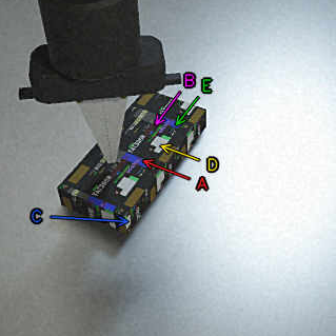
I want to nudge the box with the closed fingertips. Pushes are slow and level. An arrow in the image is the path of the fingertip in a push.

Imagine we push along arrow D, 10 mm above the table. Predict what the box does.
It slides, and turns counterclockwise by about 20° (seen from above).
